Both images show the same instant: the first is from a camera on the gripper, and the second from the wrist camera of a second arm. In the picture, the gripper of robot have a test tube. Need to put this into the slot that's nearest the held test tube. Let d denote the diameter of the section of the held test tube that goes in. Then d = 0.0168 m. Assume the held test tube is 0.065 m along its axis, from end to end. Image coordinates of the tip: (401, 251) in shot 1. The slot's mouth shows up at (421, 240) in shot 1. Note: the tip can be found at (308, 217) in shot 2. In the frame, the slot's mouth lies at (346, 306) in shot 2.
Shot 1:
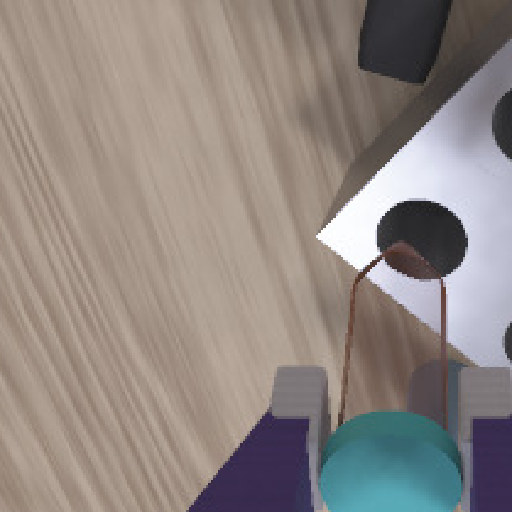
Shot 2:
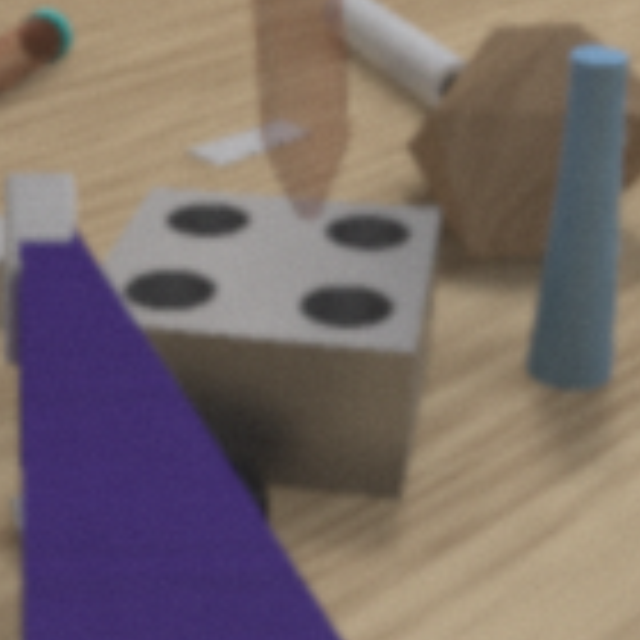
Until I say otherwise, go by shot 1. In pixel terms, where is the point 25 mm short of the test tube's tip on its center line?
(397, 327)
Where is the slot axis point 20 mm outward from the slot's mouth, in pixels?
(406, 291)
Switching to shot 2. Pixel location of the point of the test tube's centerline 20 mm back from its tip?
(304, 115)
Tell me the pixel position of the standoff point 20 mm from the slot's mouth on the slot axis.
(350, 214)
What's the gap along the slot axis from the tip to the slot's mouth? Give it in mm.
21.8 mm
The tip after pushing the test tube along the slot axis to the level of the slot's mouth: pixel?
(305, 318)
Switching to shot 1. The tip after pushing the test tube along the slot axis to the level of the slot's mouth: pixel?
(418, 197)
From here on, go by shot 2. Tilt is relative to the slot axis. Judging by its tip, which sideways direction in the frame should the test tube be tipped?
Left
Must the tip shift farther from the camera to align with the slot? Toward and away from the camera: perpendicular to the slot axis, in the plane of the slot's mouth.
Yes
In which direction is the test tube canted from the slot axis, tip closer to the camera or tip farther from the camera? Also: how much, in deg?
7° closer
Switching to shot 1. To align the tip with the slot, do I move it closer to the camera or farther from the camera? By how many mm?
9.5 mm farther
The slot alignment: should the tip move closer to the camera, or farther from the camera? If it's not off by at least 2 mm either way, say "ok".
Farther
